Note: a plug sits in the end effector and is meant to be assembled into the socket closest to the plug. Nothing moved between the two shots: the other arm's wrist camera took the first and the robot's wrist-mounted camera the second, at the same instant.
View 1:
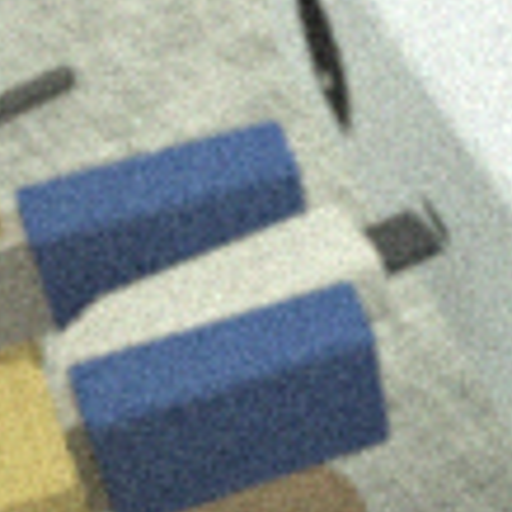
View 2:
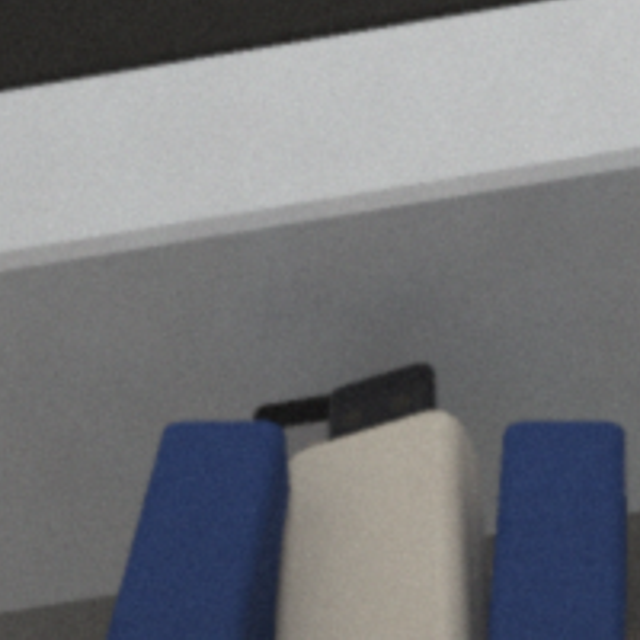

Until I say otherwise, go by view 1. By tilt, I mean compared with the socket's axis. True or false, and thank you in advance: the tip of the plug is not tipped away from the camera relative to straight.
False
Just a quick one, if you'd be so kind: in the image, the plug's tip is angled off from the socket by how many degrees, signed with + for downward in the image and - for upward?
-5.4°
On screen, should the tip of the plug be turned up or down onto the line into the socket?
down
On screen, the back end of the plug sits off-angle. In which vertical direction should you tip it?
Up
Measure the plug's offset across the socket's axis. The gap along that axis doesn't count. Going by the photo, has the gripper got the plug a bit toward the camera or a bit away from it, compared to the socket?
A bit toward the camera, 9 mm.
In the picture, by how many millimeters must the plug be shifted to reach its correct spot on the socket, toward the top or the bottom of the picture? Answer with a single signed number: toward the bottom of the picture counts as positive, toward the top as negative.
-1 mm
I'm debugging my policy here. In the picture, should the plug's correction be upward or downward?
Upward
